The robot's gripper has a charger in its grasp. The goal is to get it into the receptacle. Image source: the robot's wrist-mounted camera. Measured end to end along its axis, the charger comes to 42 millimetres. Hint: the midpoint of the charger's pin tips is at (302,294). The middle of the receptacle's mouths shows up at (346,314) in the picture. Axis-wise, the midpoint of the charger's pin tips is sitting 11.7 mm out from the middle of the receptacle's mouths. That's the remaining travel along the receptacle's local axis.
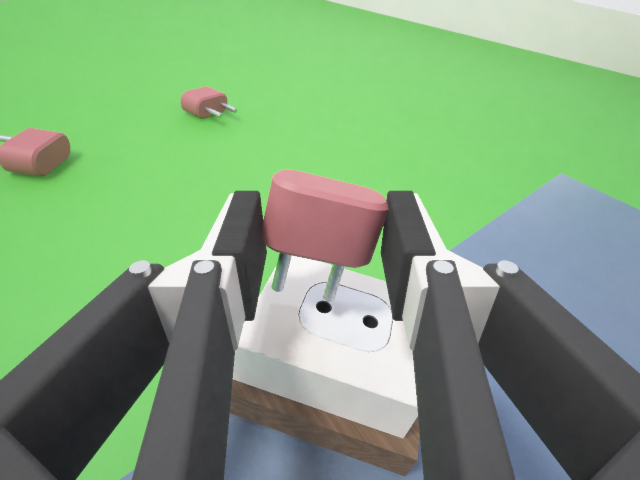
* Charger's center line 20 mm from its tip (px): (316,246)
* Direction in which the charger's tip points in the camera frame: [-0.25, 0.88, 0.40]
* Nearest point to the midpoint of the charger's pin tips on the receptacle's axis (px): (352,294)
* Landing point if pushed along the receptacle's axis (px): (299,314)
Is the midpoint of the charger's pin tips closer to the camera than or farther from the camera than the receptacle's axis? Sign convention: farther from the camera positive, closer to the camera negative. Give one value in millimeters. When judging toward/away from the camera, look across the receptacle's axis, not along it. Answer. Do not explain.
-6
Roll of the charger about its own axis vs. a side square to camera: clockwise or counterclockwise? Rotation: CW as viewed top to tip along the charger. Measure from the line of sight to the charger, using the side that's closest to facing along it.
Counterclockwise
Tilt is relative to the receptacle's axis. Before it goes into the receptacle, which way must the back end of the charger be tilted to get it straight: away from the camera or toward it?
The back end must be tilted 15.1° toward the camera.
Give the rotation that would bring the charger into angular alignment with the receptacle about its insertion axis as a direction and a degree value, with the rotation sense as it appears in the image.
clockwise 15.1 deg
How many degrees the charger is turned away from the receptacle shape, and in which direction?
15.1° counterclockwise
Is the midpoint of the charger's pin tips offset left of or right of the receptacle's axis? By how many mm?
18 mm left
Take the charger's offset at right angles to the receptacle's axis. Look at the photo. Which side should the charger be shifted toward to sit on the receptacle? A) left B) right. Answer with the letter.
B
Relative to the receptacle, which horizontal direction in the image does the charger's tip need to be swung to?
Right
